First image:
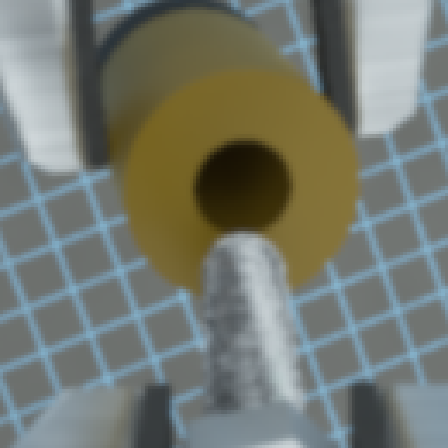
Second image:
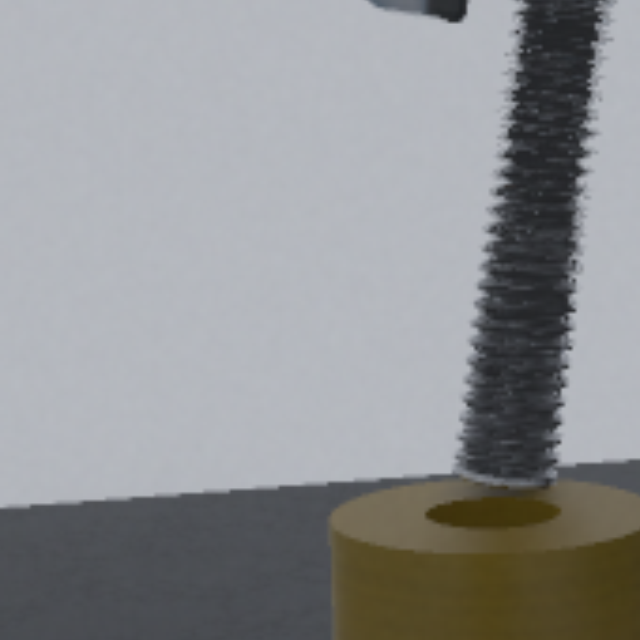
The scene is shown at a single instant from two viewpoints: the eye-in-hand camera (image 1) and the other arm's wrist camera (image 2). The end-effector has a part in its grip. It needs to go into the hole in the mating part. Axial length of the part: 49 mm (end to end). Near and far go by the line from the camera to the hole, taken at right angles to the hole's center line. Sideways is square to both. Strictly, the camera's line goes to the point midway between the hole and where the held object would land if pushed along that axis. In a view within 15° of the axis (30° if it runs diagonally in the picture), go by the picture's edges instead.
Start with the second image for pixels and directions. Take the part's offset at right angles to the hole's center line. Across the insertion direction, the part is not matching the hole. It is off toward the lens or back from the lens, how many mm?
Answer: Back from the lens, 8 mm.
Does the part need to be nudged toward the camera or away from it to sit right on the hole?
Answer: Toward it
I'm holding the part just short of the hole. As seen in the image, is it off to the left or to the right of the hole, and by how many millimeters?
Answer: To the right, 1 mm
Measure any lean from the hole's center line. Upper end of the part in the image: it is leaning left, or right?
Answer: right
